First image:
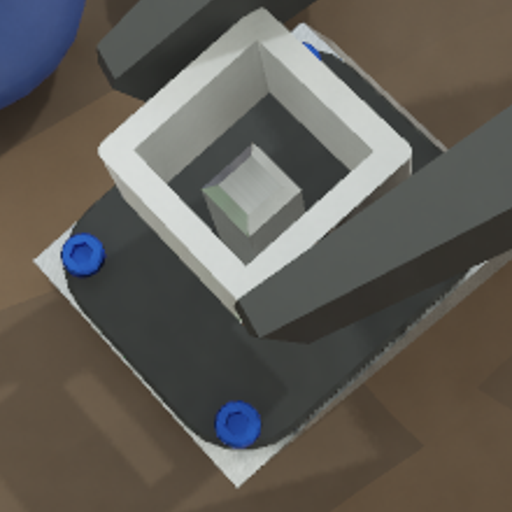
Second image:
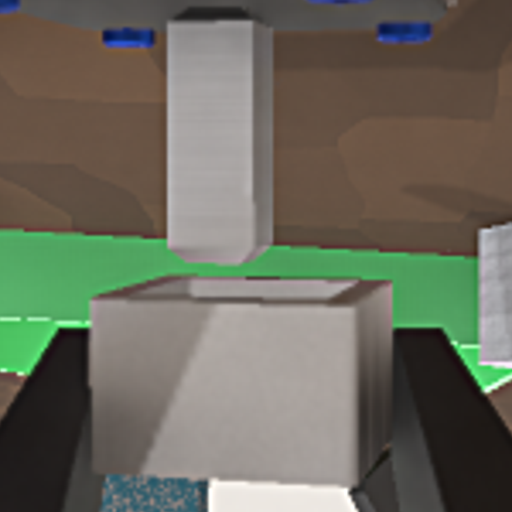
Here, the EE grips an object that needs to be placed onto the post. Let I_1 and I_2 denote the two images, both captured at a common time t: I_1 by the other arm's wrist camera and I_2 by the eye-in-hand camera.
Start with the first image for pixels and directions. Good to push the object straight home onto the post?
Yes. It's lined up and straight, so slide it straight on.

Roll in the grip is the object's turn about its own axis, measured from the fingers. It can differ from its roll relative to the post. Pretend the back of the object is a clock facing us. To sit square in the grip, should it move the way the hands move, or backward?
It should move the way the hands move, 14.0°.

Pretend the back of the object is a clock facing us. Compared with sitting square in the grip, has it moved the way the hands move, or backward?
It has moved backward, 14.0°.
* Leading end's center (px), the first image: [264, 195]
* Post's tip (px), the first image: [249, 185]
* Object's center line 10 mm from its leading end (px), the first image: [256, 169]
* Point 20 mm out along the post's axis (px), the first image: [233, 129]
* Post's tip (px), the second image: [221, 261]
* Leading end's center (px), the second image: [250, 287]
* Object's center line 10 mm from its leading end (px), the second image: [250, 387]
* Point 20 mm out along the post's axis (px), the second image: [220, 460]
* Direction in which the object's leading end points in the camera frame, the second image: [0.00, -0.99, 0.11]
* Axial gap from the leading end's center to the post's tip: 2.6 mm
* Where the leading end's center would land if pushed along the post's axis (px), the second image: [250, 262]
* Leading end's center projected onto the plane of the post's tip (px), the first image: [266, 201]
